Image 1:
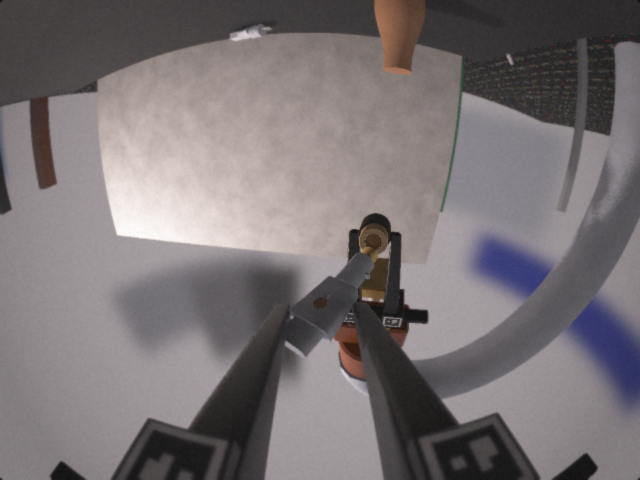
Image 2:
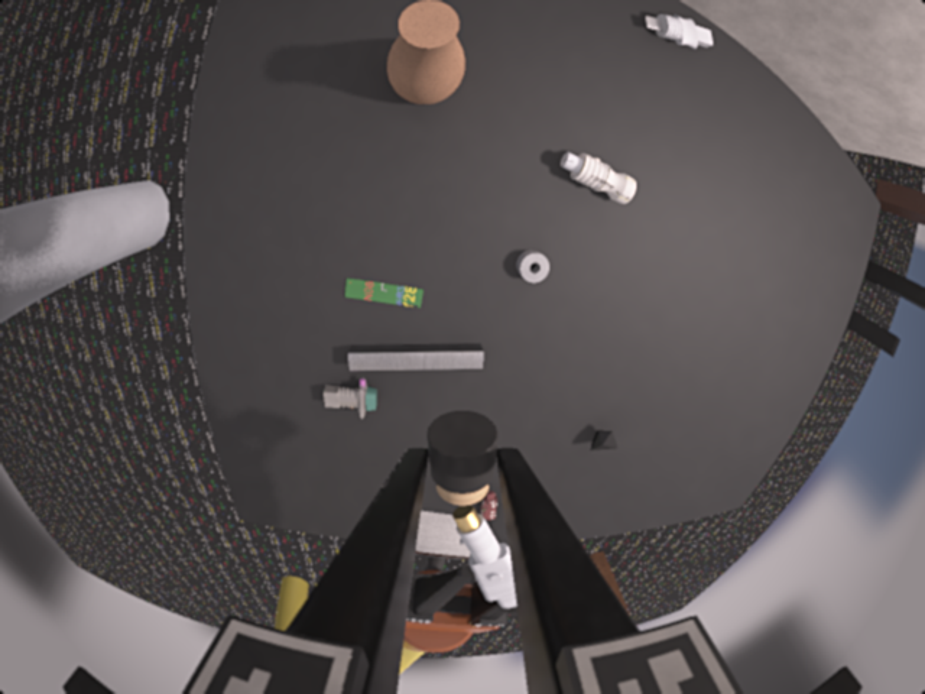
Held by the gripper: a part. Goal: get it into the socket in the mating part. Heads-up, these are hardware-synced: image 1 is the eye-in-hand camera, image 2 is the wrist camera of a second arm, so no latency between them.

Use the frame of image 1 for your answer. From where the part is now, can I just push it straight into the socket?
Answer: Not yet. Tilt the part's tail end 21° to the right and 20° toward the viewer, pivoting on its tip. Shift the part 1.7 mm away from the viewer. Then push it straight in.
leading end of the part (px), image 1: (370, 253)
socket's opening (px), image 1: (373, 241)
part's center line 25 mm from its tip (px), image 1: (343, 286)
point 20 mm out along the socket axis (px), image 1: (370, 258)
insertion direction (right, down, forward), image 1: [0.27, -0.39, 0.88]
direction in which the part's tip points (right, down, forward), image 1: [0.61, -0.57, 0.56]
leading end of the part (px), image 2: (462, 511)
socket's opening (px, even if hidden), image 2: (462, 484)
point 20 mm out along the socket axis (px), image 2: (462, 517)
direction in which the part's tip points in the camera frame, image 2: [-0.40, -0.90, -0.19]
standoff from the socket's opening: 18.2 mm
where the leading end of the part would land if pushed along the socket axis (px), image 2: (462, 480)
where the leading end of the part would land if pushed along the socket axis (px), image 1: (373, 239)
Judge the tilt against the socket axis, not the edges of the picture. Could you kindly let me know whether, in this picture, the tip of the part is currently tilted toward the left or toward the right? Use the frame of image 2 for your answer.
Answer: The tip is tilted toward the left.
